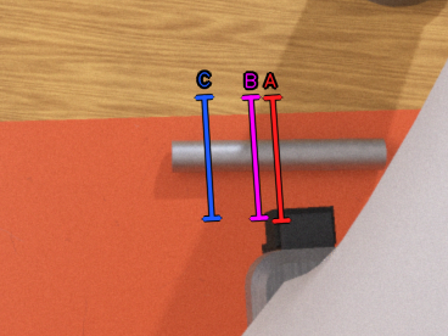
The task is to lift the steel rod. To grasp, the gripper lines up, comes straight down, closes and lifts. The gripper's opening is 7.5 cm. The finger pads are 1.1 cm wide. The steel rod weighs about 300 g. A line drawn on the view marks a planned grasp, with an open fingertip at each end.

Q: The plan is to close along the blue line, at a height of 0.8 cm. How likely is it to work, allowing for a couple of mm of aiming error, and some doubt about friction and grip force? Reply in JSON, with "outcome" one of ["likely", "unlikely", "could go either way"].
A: {"outcome": "likely"}
